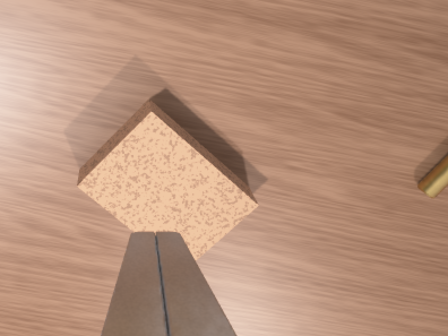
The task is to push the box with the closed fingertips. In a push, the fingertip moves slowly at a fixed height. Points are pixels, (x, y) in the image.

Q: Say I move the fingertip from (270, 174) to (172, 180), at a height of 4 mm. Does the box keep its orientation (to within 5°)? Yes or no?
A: No
